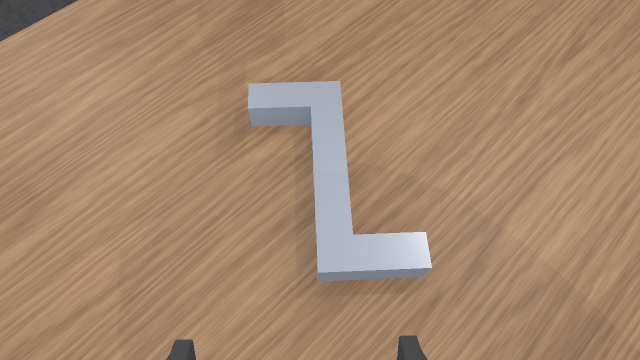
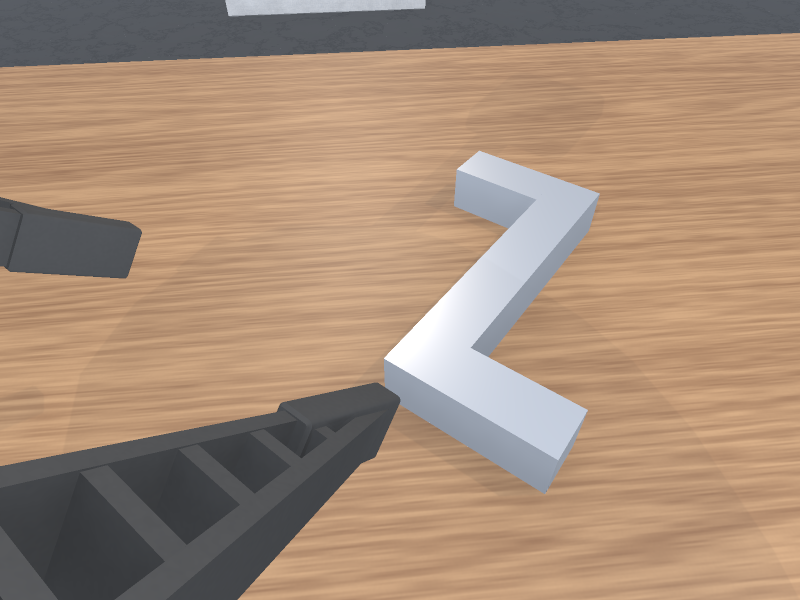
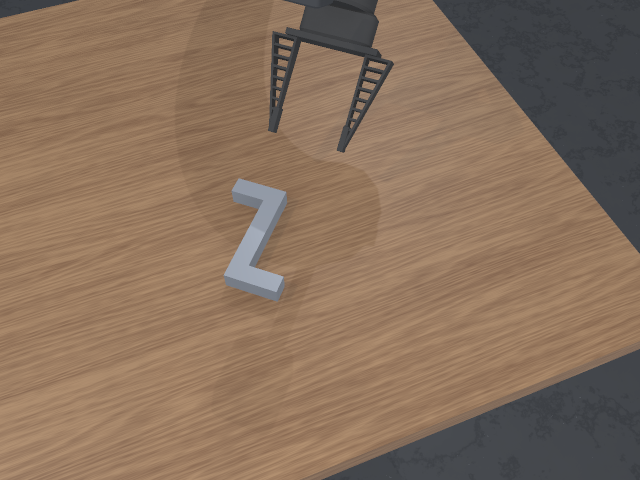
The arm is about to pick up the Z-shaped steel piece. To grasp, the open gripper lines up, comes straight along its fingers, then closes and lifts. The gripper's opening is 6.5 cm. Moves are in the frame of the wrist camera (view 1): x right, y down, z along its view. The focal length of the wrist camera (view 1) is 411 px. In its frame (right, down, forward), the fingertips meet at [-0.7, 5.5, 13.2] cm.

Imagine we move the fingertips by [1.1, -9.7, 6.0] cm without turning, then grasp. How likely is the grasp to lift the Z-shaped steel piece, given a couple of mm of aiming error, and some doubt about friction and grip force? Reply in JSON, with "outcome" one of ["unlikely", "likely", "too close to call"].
{"outcome": "unlikely"}
